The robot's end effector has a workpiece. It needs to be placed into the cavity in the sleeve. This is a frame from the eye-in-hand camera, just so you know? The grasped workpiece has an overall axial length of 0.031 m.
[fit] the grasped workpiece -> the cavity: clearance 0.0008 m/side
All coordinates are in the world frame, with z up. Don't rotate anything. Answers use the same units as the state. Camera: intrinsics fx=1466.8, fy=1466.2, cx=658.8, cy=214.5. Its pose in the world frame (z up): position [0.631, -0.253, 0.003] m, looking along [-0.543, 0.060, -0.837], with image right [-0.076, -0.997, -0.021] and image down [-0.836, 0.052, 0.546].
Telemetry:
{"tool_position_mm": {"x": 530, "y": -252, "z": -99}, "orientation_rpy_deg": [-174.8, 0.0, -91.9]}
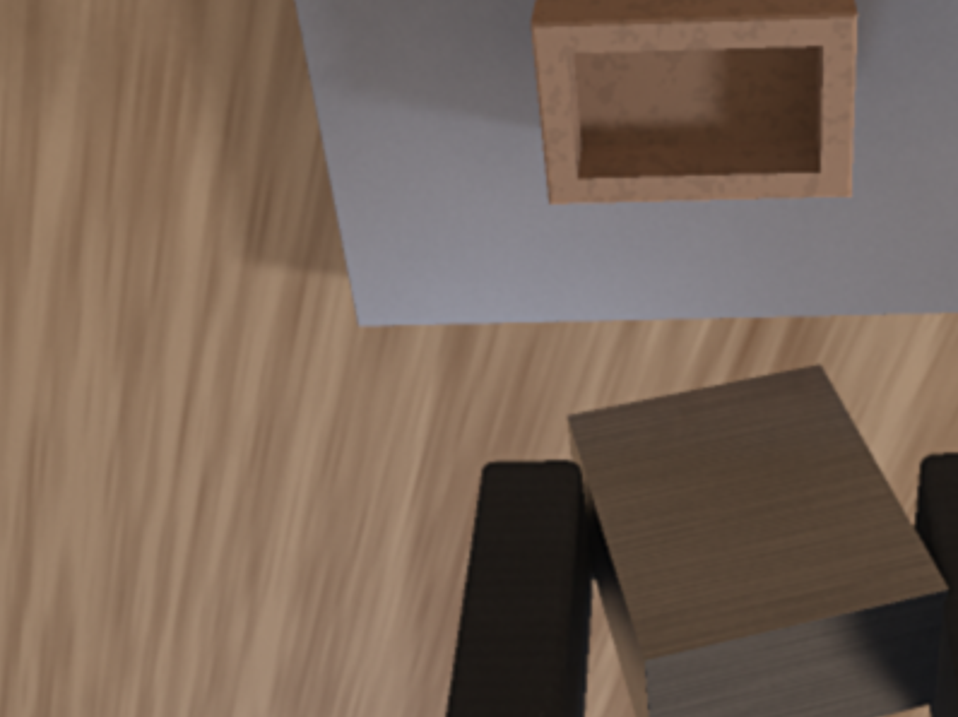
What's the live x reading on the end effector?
530 mm

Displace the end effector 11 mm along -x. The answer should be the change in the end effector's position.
{"x": -11, "y": 0, "z": 0}

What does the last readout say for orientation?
[-174.8, 0.0, -91.9]

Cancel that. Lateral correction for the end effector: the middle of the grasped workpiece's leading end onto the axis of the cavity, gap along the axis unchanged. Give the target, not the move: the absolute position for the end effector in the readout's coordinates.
{"x": 552, "y": -253, "z": -99}
